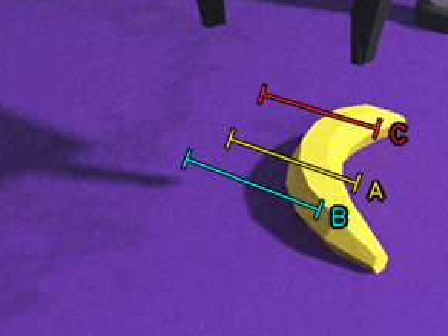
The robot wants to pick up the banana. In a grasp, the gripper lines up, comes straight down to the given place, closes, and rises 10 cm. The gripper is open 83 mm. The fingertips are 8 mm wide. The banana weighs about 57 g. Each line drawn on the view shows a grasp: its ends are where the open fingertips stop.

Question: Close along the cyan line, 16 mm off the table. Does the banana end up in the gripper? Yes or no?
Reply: No
